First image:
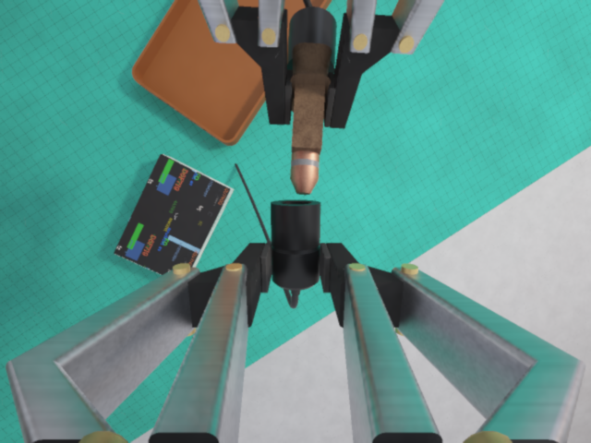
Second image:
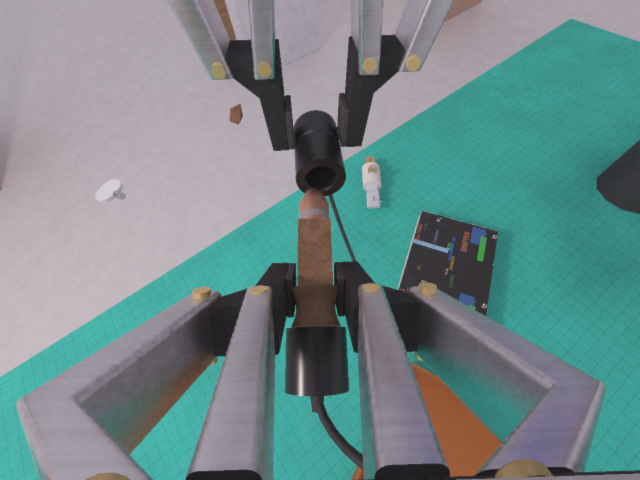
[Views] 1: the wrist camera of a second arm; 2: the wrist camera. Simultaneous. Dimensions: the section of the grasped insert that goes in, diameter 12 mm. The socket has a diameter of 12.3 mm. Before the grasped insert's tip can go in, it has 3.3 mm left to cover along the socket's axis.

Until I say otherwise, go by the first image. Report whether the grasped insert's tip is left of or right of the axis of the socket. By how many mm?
Right, 3.2 mm

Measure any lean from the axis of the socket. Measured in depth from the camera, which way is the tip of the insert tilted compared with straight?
Toward the camera

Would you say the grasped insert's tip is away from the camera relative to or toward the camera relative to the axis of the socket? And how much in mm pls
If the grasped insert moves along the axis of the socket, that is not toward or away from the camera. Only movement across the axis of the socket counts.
Away, 3.5 mm

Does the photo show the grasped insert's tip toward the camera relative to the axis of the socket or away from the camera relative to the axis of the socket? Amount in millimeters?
Away, 3.5 mm

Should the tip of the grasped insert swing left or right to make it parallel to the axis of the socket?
Right

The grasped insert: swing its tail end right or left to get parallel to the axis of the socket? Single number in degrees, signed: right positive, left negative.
-3
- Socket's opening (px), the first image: (295, 202)
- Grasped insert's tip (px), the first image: (303, 193)
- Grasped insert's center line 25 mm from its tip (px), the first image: (306, 136)
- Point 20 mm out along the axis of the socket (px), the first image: (295, 152)
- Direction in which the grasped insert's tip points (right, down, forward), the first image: [-0.06, 1.00, -0.06]
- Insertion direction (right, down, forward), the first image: [0.00, 0.98, 0.20]
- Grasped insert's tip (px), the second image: (313, 191)
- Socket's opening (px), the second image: (321, 179)
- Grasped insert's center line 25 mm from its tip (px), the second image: (314, 248)
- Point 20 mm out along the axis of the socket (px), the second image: (325, 216)
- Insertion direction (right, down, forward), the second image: [-0.08, -0.82, 0.56]
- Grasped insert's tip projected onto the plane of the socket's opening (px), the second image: (313, 185)
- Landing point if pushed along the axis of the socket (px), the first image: (303, 201)
